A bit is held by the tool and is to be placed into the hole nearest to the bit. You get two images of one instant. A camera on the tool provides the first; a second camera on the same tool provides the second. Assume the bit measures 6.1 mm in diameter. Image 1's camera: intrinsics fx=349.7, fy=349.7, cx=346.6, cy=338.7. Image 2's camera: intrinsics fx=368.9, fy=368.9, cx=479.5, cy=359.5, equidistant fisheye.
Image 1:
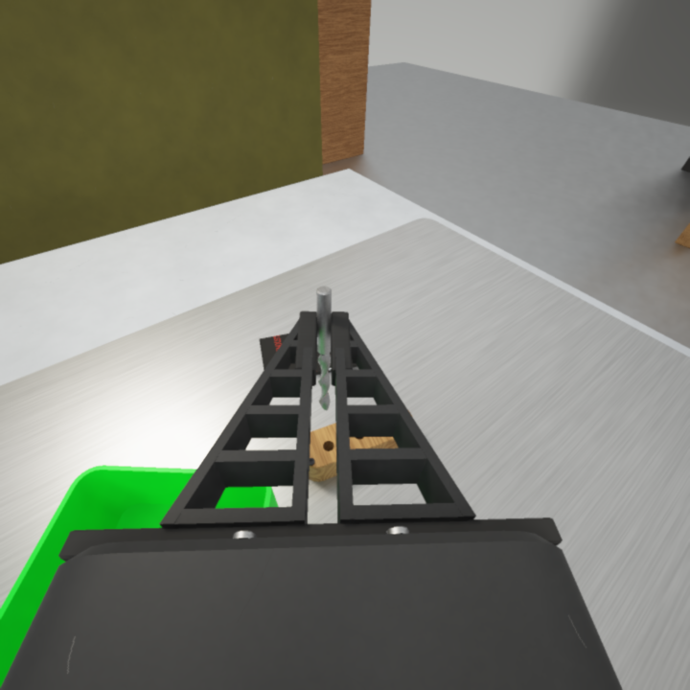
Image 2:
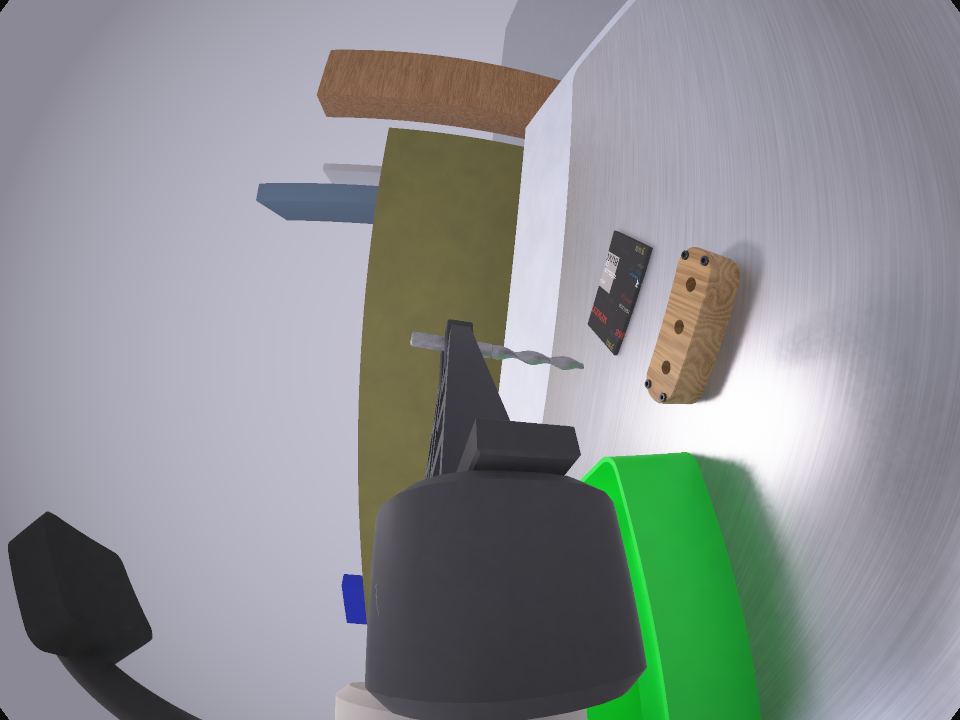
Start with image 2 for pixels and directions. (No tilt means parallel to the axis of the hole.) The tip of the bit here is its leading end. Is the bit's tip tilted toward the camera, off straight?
Yes.
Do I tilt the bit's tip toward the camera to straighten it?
No.
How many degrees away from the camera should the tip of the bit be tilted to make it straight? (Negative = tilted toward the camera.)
3°
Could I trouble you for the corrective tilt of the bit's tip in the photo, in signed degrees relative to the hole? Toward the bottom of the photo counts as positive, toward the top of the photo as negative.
-4°
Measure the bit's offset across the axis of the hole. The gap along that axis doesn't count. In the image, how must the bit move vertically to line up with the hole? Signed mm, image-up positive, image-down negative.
+3 mm
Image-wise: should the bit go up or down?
Up
